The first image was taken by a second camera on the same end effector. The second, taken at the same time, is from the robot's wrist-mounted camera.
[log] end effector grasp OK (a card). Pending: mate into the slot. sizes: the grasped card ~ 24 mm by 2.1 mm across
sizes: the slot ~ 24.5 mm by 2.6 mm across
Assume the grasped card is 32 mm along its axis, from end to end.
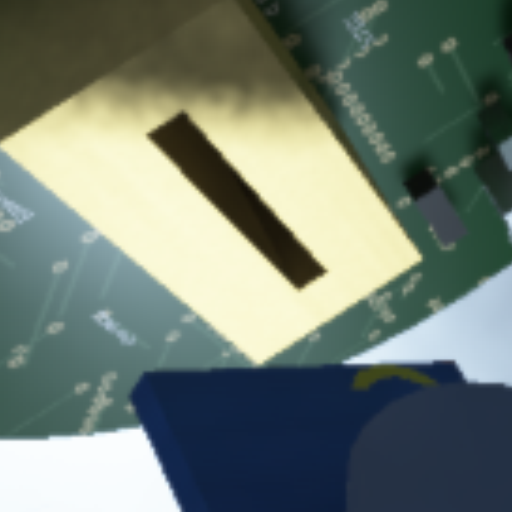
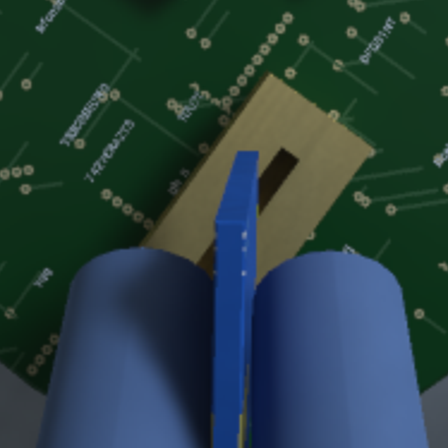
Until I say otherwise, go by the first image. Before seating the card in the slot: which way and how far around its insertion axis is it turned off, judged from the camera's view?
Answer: counterclockwise 35°
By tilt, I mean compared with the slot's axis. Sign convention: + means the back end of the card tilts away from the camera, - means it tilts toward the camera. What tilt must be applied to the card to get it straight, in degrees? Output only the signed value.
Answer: +3
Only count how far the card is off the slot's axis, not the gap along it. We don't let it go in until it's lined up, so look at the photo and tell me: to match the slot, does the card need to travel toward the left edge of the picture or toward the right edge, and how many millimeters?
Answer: Toward the right edge, 1.6 mm
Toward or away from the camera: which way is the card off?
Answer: Away from the camera
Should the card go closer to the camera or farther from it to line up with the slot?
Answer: Closer
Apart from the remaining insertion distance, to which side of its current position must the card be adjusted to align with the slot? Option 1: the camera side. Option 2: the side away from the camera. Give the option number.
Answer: 1
